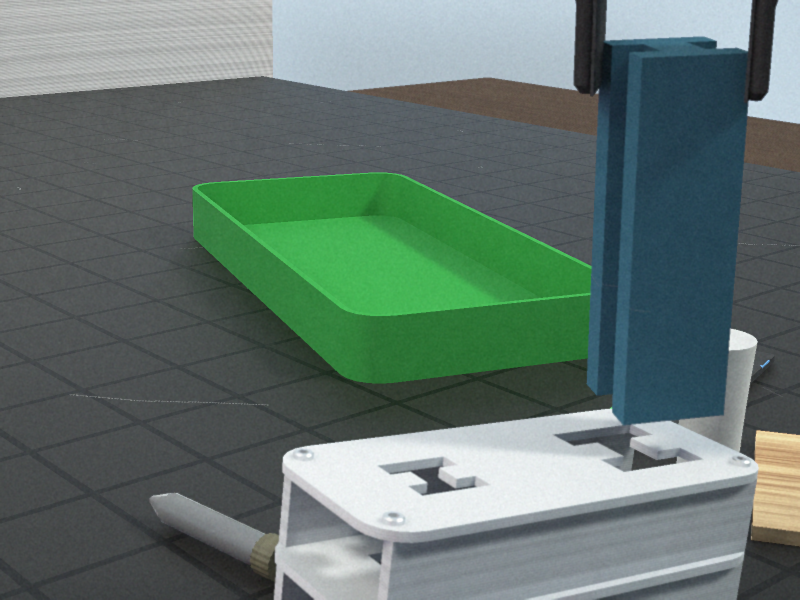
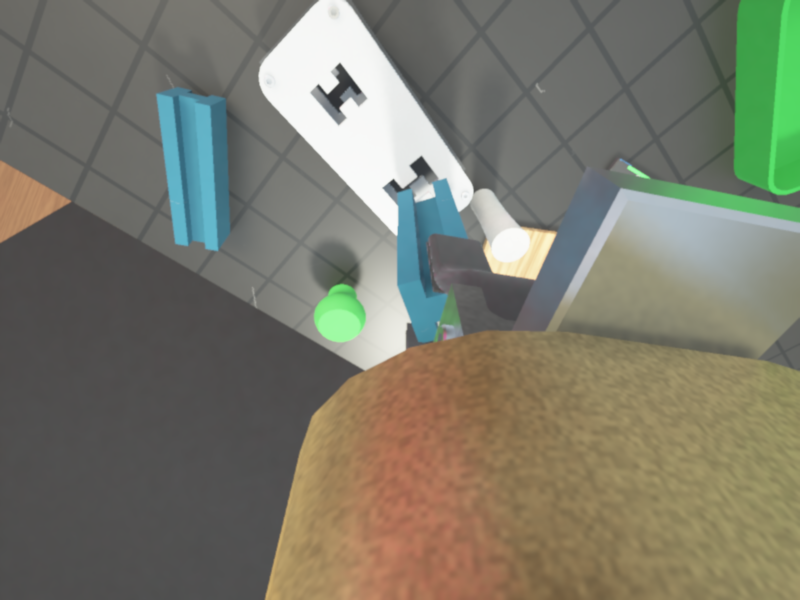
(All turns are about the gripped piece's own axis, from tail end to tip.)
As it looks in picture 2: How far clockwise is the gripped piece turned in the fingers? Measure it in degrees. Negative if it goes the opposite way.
-28
